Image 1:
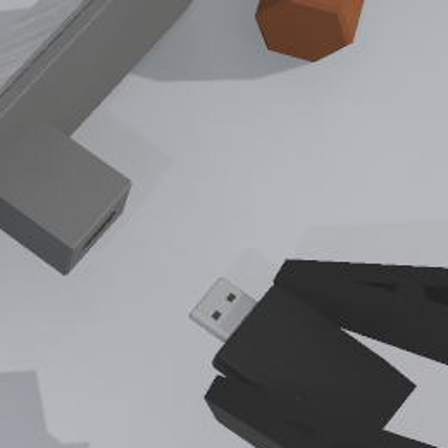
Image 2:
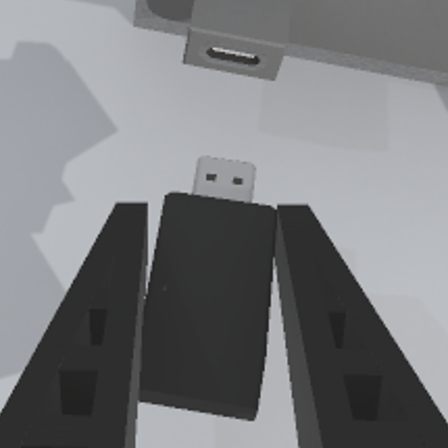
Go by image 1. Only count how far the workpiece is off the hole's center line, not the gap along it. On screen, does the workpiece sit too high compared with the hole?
Yes
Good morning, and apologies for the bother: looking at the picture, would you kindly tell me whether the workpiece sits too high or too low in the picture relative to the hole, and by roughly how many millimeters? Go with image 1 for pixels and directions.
Too high, by 1.1 mm
